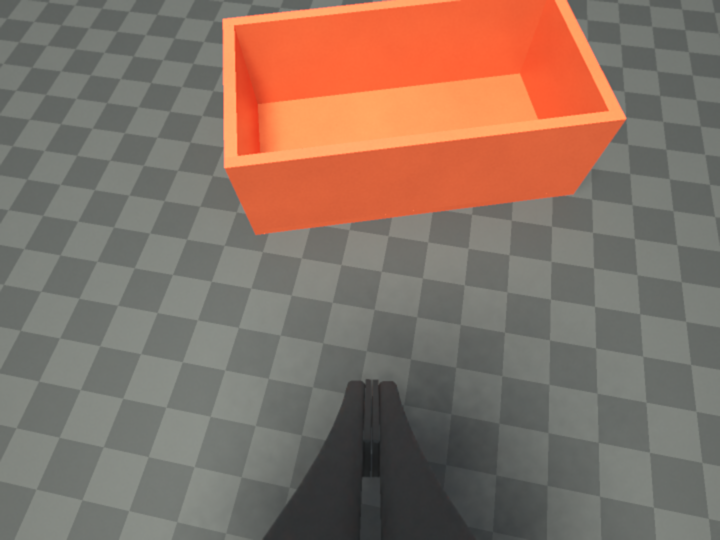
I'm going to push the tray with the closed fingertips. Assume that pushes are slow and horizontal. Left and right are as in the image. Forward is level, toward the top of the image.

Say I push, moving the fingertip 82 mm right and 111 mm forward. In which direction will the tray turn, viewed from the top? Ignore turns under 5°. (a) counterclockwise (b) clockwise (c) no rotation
a

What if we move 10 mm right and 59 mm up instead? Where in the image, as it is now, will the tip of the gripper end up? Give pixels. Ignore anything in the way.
[423, 337]

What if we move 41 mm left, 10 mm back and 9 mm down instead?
[241, 430]

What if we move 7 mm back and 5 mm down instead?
[372, 419]
